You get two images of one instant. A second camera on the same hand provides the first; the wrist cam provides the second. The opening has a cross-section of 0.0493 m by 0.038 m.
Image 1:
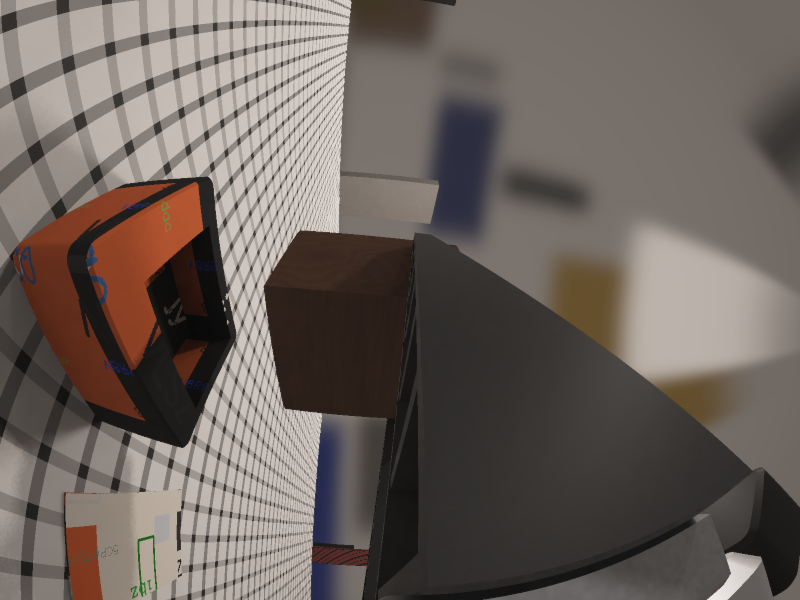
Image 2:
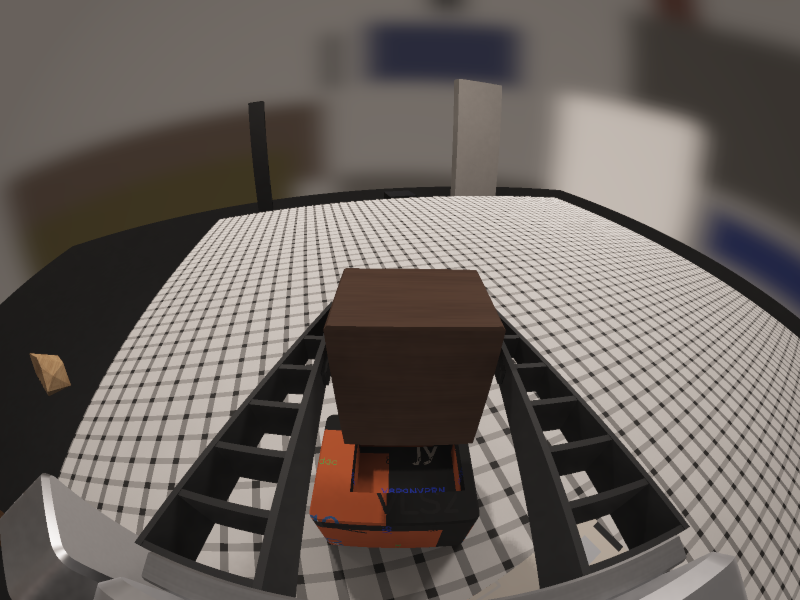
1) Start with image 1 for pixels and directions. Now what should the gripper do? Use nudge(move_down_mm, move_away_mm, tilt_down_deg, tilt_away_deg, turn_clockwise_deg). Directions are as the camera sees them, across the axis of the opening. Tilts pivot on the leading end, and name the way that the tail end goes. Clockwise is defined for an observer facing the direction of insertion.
nudge(2.1, -2.2, -1, 0, 0)
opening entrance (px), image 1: (197, 317)
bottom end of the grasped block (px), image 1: (287, 319)
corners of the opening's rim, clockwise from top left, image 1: (144, 282), (209, 225), (231, 337), (195, 408)
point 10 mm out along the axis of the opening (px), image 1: (222, 320)
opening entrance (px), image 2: (407, 456)
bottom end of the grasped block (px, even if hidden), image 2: (407, 409)
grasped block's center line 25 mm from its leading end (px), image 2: (410, 364)
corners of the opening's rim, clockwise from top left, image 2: (357, 424), (455, 423), (465, 490), (349, 491)
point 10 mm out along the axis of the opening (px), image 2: (407, 445)
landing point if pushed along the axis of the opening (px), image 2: (406, 451)
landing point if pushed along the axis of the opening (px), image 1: (201, 311)
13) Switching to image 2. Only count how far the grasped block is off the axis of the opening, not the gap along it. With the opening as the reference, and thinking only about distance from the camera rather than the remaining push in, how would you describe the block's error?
Further from the camera than the target
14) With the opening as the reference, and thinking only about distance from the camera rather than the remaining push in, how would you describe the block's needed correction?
Closer to the camera
